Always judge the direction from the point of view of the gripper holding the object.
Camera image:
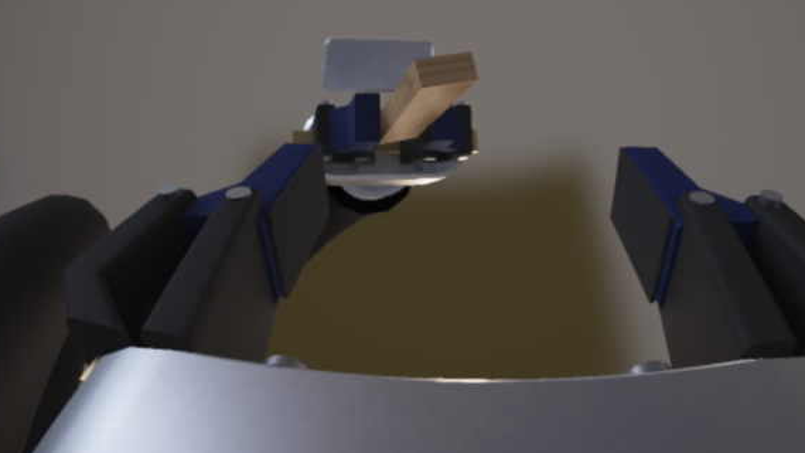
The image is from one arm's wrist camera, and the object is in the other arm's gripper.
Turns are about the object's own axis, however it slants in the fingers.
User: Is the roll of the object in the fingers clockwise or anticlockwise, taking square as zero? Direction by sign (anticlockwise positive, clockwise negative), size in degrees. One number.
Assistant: -11
